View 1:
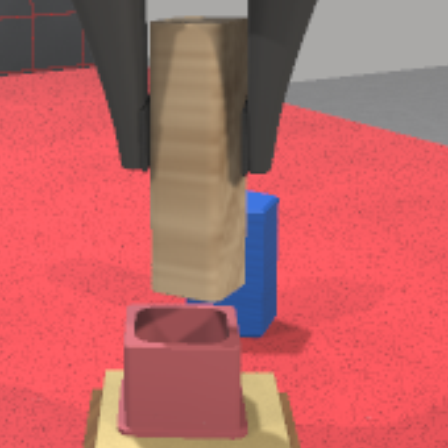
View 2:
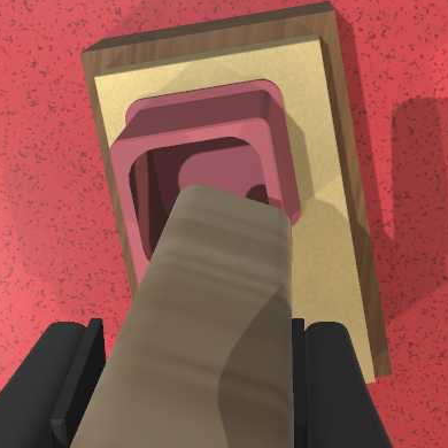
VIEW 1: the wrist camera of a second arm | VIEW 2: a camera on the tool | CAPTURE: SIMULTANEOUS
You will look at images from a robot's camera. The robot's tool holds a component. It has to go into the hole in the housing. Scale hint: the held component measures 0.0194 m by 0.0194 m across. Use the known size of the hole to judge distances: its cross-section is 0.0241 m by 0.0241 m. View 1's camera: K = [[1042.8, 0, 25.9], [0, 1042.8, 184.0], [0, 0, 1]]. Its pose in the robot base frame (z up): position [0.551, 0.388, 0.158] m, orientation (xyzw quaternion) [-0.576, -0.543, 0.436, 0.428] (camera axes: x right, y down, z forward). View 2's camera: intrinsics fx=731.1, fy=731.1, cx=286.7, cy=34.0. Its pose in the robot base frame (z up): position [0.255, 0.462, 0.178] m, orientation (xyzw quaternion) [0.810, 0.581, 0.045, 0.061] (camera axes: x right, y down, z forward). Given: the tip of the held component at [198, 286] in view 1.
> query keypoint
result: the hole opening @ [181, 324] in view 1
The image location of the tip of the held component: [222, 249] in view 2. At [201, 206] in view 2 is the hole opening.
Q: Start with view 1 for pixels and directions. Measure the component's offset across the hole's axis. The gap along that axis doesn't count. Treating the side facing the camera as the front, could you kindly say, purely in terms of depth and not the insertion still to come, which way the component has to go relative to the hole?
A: Toward the back
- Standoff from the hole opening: 11.8 mm
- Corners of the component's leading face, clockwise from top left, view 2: [183, 177], [296, 212], [260, 318], [149, 285]
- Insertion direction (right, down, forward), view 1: [0.04, 0.97, 0.25]
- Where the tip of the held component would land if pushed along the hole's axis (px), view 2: [228, 220]
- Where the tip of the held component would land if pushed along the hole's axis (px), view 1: [198, 329]
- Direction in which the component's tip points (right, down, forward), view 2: [0.00, -0.13, 0.99]
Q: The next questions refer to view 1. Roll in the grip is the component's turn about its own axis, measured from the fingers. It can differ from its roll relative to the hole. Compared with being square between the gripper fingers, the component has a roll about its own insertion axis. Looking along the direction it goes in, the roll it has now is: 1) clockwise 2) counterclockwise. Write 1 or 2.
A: 1
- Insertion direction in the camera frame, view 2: [0.00, -0.15, 0.99]
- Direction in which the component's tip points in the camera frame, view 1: [0.03, 0.97, 0.23]
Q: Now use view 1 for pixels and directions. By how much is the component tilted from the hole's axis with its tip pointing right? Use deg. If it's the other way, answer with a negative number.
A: -0.1
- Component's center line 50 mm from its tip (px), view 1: [199, 91]
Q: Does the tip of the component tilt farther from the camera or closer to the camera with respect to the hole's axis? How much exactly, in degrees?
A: Closer, 1.5°
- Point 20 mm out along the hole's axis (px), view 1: [181, 251]
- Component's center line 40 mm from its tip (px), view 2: [191, 399]
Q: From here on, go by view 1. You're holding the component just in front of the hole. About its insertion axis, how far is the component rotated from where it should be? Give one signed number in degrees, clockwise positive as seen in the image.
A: +27.4°
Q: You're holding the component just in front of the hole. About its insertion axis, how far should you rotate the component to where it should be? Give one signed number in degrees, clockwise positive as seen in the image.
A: -27.4°
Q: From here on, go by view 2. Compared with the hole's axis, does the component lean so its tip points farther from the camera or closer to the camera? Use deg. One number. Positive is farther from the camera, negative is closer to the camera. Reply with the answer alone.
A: +1.4
